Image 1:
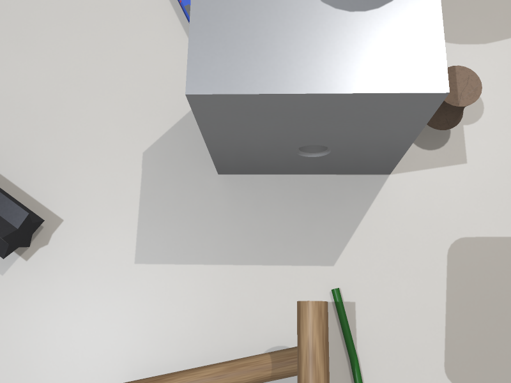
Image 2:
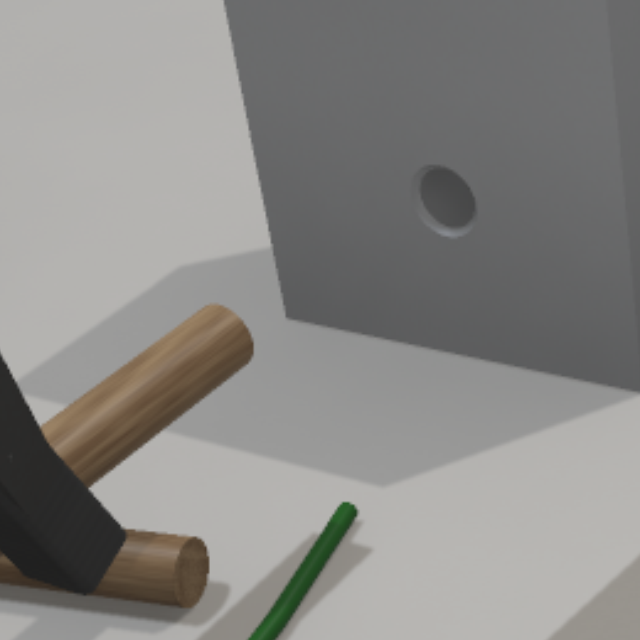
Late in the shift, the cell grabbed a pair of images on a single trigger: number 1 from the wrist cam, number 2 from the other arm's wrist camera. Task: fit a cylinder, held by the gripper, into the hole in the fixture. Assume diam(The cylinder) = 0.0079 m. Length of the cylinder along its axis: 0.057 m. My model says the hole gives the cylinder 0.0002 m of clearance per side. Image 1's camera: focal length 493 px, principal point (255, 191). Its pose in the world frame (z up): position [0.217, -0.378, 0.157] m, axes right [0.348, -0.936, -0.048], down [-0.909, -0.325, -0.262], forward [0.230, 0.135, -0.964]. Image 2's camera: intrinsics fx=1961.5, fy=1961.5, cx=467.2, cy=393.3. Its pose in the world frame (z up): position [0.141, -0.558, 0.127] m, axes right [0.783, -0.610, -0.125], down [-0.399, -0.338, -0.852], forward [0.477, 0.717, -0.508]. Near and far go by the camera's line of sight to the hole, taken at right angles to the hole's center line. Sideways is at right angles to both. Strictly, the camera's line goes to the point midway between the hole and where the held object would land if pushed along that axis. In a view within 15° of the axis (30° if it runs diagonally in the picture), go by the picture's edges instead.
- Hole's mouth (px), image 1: (313, 151)
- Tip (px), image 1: (312, 301)
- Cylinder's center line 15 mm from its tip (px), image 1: (313, 362)
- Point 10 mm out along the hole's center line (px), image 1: (313, 184)
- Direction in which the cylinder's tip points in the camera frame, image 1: [0.02, -0.97, 0.26]
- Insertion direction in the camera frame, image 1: [0.02, -0.97, 0.26]
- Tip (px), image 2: (225, 335)
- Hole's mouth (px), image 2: (443, 201)
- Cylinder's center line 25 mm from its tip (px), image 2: (73, 450)
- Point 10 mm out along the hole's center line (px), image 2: (399, 235)
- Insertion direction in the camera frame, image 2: [0.54, -0.49, 0.69]
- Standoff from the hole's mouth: 42.2 mm
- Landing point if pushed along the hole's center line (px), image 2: (433, 178)
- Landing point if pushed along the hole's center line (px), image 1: (310, 147)

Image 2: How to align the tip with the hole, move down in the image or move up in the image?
Down

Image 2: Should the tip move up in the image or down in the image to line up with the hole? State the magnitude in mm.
Down, 3.0 mm

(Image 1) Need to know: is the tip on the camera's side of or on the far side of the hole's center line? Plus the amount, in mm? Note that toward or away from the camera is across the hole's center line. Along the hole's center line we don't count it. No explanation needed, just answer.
Camera's side, 3.1 mm

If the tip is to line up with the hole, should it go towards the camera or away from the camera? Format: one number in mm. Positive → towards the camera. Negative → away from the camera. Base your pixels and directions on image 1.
-3.1
